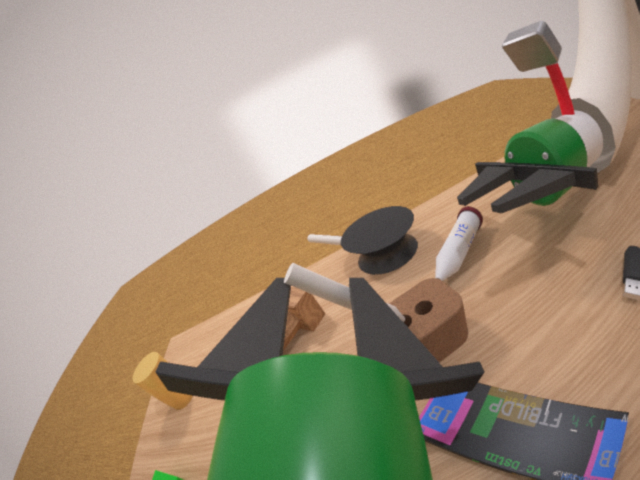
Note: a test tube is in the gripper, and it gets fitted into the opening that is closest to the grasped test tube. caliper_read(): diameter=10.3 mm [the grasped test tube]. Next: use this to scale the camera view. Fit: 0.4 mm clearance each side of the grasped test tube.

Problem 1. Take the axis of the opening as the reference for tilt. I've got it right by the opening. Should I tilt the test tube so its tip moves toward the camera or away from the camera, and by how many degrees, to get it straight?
Tip away from the camera, 3°
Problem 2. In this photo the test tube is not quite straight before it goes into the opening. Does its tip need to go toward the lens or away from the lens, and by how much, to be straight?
Away from the lens, 3°
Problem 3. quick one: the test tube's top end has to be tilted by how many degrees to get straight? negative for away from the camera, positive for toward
+3°
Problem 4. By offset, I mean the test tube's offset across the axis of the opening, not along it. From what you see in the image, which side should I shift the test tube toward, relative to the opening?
The left
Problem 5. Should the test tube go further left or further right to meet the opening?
left
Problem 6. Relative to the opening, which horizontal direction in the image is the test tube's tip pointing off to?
Right
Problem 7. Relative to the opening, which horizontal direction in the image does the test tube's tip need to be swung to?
Left
